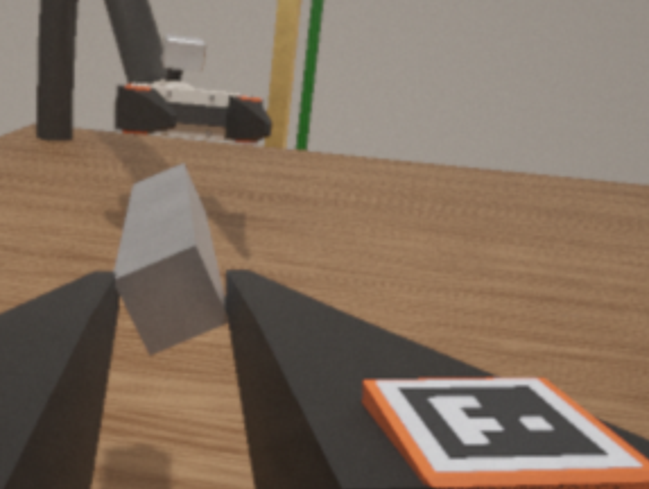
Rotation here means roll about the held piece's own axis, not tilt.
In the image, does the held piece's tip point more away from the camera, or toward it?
away
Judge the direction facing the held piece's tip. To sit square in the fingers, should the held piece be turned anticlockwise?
yes
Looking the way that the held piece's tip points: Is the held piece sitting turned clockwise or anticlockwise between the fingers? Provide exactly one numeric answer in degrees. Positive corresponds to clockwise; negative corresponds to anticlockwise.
-23.5
